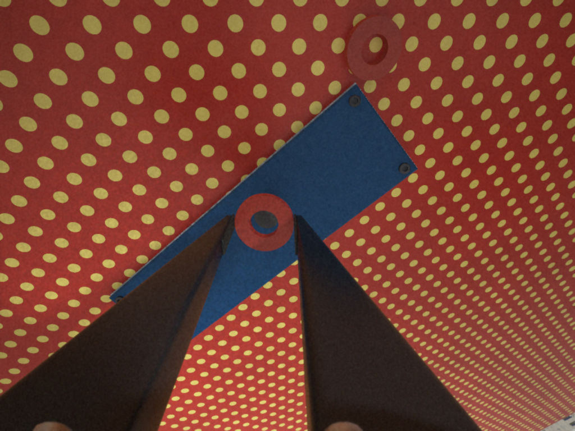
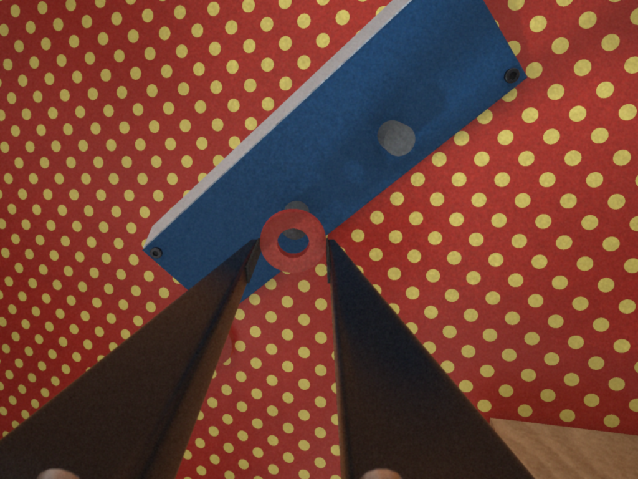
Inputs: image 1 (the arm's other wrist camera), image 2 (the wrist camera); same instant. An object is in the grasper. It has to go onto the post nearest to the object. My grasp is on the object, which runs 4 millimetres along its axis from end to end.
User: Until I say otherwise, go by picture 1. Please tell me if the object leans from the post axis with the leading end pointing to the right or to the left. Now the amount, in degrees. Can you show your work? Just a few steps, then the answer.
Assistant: Leading end at (265, 221)
10 mm back along its center line: (262, 229)
If it were straight, that would be at (263, 229)
The difference has a component of 1.1 px to the left
At about 2.31 px/mm, that's 1.1 / 2.31 = 0.5 mm
Its rear end leans asin(0.5 / 10) = 3° that way, so its leading end points to the right
Final answer: Right, 3°
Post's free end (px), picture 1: (266, 216)
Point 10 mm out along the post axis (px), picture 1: (265, 224)
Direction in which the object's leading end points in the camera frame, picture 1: [0.05, -0.33, 0.94]
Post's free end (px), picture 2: (294, 226)
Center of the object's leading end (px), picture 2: (293, 239)
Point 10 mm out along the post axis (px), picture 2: (293, 235)
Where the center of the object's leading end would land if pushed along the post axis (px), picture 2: (294, 230)
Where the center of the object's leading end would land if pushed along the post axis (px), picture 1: (266, 213)
